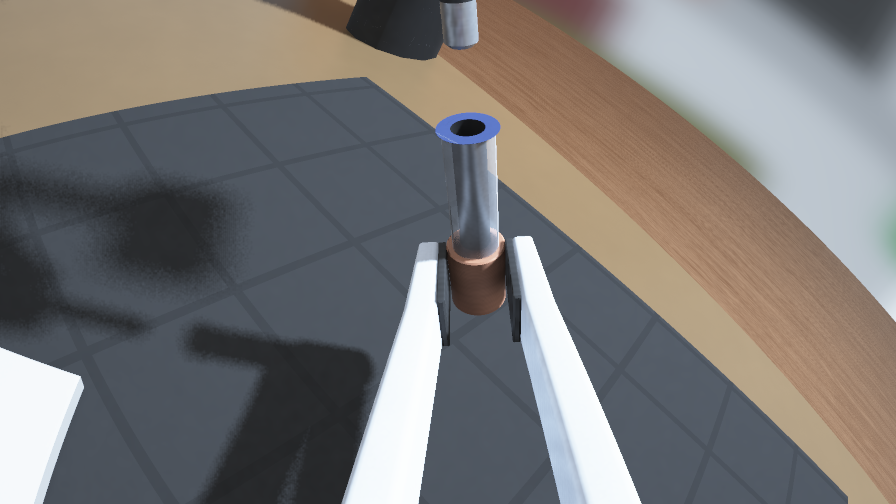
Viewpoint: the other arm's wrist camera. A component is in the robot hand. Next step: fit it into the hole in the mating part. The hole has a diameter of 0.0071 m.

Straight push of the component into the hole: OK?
Yes. It's lined up and straight, so guide it straight in.
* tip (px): (461, 45)
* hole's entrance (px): (467, 127)
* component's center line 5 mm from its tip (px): (459, 19)
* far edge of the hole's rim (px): (467, 119)
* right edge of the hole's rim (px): (485, 126)
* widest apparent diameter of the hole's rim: 35 px
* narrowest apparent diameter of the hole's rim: 17 px
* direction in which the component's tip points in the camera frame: [0.09, 0.73, 0.68]
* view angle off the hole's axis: 61°
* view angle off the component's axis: 70°
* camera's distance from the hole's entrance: 10.2 cm
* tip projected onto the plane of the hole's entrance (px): (467, 127)
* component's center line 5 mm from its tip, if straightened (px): (459, 19)
